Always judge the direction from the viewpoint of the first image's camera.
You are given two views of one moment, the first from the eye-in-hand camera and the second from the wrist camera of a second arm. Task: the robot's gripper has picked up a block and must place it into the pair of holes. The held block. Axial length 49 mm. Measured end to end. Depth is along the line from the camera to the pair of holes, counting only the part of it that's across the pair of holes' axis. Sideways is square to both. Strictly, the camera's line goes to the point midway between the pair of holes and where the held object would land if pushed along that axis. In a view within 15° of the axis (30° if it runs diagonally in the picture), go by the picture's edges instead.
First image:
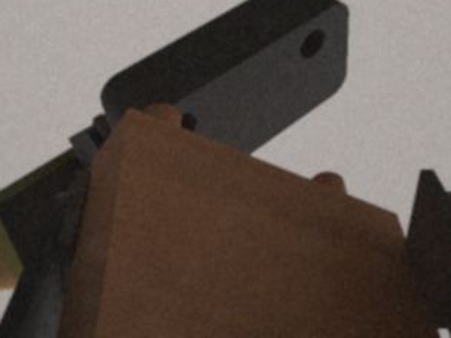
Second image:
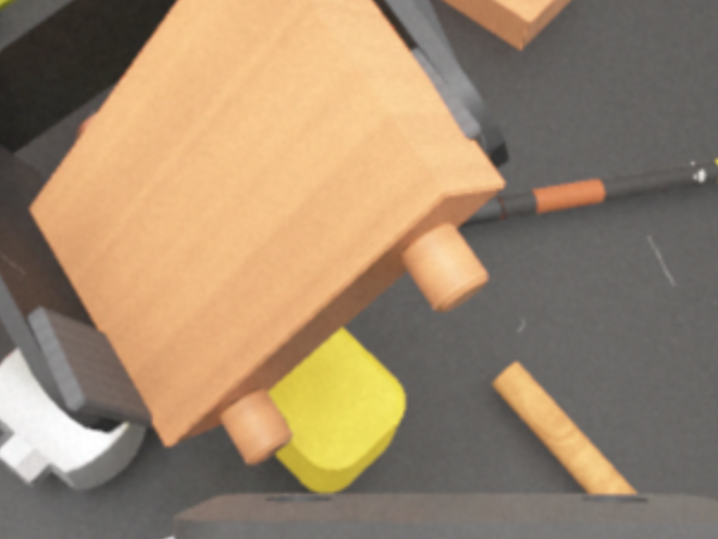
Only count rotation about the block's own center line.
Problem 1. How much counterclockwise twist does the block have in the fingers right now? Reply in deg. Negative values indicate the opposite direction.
-30
